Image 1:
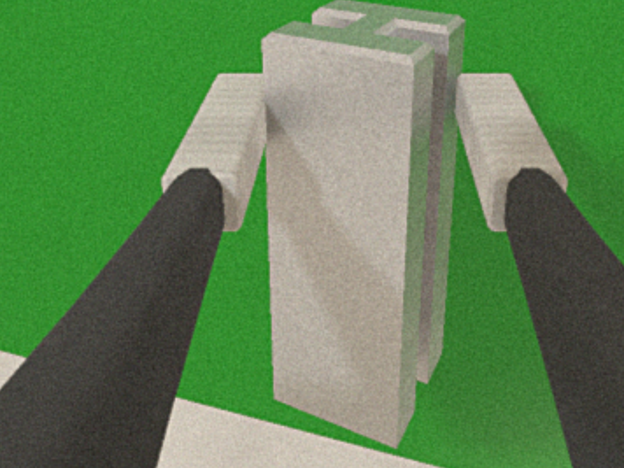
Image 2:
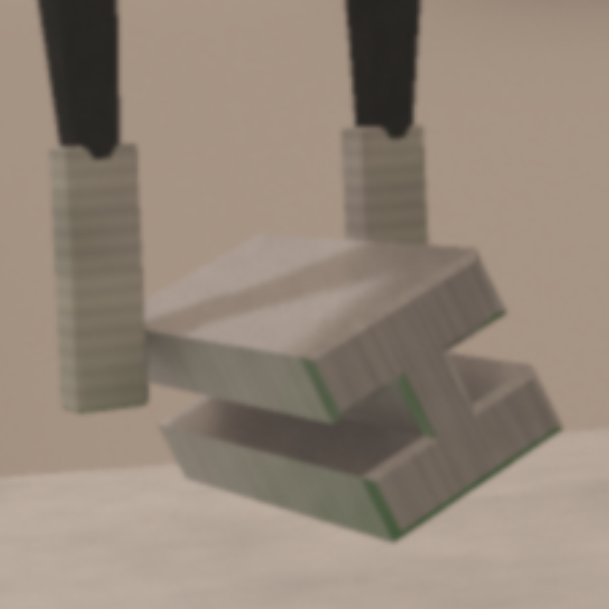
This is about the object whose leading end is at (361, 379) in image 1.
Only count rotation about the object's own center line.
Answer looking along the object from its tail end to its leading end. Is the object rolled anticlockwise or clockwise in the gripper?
Clockwise

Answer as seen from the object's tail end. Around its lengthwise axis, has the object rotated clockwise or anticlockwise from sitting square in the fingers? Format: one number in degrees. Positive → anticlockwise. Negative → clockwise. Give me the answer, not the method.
-25
